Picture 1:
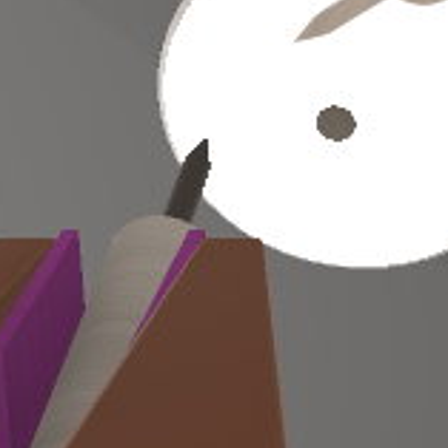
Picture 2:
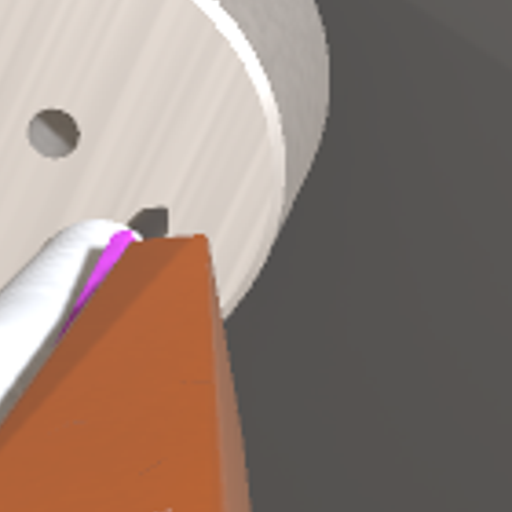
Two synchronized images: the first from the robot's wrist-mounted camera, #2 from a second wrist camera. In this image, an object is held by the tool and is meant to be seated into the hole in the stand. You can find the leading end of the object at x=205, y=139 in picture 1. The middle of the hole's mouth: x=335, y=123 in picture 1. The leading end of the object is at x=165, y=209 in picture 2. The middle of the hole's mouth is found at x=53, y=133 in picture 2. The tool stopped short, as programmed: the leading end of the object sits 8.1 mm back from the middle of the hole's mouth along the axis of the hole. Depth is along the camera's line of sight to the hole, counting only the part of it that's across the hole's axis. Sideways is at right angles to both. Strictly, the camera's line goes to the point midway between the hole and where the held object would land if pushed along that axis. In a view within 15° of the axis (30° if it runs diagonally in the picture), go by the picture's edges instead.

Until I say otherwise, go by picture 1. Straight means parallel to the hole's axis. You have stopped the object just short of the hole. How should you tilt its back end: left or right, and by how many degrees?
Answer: Left, 2.9°

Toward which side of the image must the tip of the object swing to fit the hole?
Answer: Right

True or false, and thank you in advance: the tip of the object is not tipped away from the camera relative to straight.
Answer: True

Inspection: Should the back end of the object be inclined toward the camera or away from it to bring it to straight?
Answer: The back end should be inclined 6.0° toward the camera.

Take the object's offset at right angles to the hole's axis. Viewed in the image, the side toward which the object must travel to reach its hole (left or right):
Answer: Right
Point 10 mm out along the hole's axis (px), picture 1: x=315, y=181
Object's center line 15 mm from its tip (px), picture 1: x=164, y=254
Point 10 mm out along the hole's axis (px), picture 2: x=9, y=191
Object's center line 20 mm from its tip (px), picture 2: x=74, y=311
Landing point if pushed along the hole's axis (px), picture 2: x=193, y=161
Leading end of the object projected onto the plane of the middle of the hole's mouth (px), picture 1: x=227, y=94
